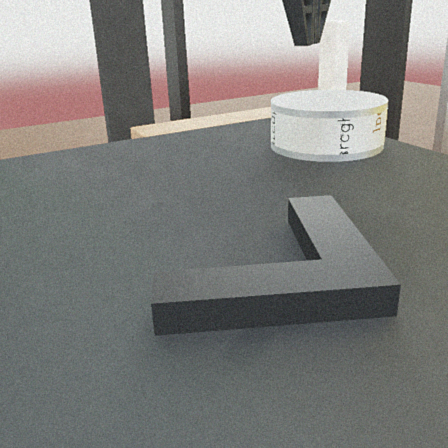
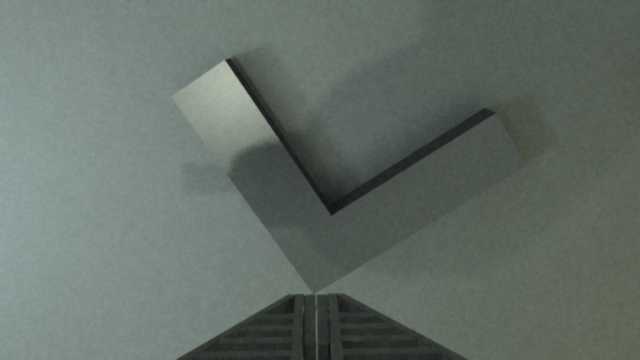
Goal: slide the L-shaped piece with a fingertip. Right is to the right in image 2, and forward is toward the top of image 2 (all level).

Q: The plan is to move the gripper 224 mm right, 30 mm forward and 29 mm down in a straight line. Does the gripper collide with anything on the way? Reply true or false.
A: false
